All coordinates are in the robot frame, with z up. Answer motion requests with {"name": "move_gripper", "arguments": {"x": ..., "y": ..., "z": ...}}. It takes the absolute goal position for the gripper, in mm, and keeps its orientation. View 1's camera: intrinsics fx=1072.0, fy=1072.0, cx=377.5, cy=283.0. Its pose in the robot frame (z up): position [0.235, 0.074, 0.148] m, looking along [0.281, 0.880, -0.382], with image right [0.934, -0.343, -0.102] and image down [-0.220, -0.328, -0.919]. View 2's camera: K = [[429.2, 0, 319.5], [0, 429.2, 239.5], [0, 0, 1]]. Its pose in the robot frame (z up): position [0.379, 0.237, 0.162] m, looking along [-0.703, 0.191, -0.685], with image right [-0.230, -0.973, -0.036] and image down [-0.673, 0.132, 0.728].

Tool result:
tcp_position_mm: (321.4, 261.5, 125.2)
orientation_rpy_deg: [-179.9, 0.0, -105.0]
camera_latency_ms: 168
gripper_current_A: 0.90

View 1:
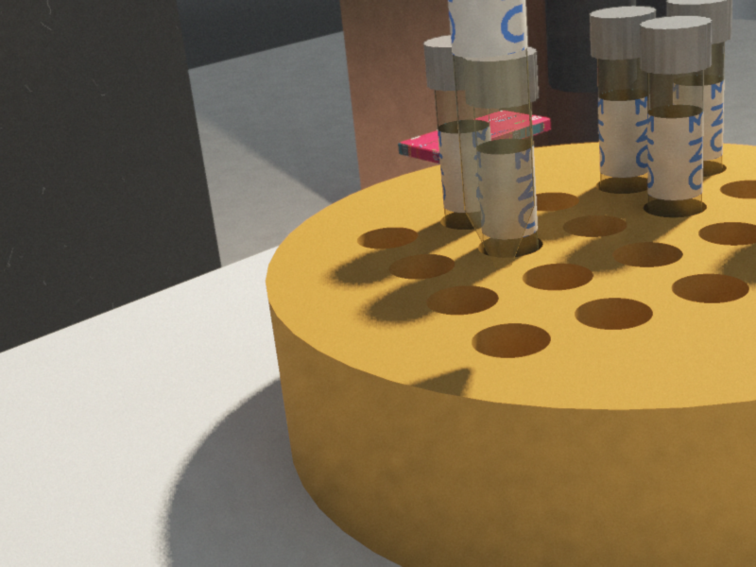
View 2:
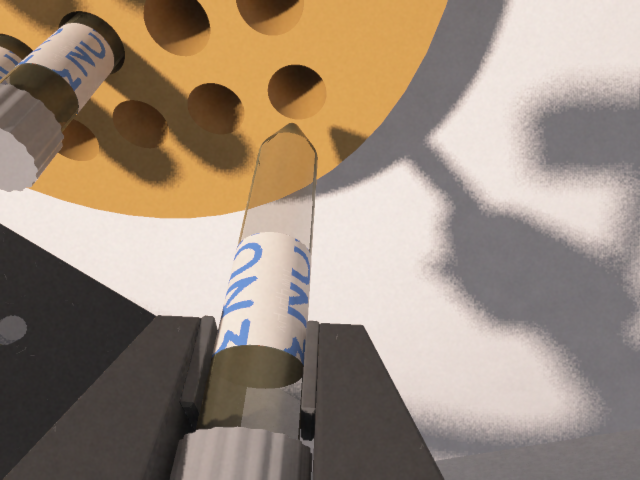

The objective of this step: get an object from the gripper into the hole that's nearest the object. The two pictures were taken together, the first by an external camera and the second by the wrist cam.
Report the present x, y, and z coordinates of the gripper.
(321.4, 261.5, 125.2)
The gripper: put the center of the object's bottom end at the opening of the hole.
{"name": "move_gripper", "arguments": {"x": 322.1, "y": 261.3, "z": 107.9}}
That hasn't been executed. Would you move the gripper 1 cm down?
{"name": "move_gripper", "arguments": {"x": 321.4, "y": 261.5, "z": 115.2}}
